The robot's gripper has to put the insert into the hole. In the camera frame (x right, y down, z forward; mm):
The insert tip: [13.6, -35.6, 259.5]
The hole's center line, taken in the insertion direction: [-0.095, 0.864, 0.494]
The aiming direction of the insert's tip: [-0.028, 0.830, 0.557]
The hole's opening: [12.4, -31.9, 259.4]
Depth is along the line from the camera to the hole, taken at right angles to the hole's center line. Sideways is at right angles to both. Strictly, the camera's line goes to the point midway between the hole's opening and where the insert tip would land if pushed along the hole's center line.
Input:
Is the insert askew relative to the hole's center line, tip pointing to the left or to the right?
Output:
Right
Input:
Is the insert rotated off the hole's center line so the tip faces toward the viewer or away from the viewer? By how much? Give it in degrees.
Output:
4° away
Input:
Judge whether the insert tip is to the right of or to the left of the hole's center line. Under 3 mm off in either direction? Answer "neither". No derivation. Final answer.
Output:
neither
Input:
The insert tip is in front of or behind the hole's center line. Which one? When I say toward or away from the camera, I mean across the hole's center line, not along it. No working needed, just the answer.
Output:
Behind
